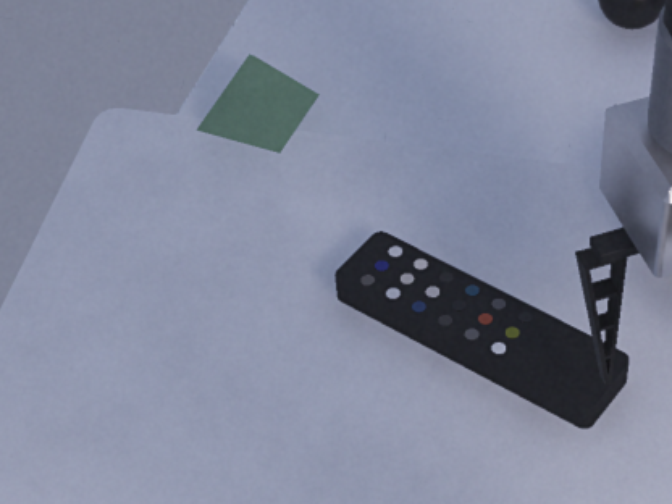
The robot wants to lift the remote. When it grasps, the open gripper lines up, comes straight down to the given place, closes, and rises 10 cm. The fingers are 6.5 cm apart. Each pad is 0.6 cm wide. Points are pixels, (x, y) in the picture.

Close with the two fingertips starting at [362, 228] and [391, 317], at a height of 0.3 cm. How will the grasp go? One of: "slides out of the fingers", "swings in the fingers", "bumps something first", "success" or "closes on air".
bumps something first
